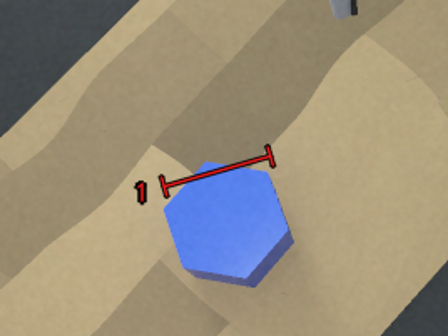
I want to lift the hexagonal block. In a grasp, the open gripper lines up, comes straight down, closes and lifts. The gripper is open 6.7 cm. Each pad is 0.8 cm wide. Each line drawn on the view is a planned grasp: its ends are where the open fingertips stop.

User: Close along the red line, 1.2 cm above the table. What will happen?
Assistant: A finger catches its edge, and pushes it aside.
